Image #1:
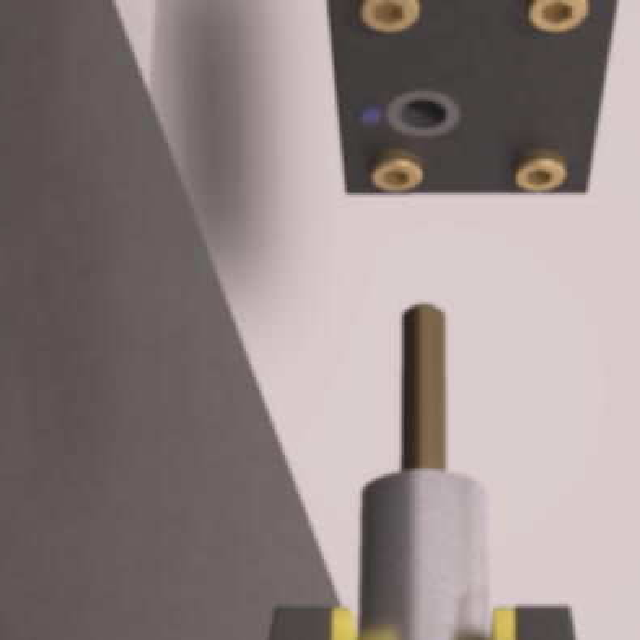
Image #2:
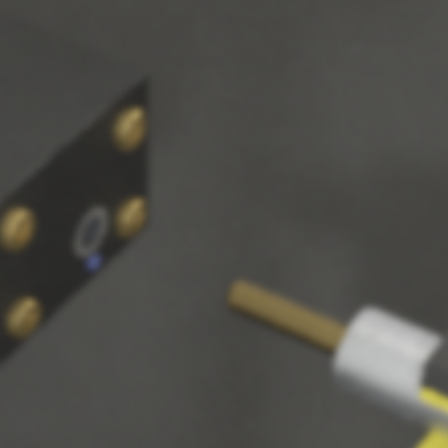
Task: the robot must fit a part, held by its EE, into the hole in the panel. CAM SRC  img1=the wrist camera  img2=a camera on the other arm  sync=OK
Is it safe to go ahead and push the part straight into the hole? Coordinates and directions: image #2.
Yes. It's lined up and straight, so push it straight in.
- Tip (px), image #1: (423, 310)
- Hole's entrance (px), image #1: (423, 114)
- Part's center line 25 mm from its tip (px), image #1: (423, 573)
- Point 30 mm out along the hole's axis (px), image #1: (422, 388)
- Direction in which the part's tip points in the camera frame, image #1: [0.00, -0.89, 0.46]
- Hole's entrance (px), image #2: (91, 232)
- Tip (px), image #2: (232, 293)
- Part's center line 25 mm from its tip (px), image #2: (405, 370)
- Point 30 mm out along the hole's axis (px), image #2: (285, 317)
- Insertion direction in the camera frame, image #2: [-0.81, -0.43, 0.40]
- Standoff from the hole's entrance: 22.1 mm
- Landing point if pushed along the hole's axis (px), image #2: (91, 231)
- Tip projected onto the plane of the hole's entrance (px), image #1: (424, 114)
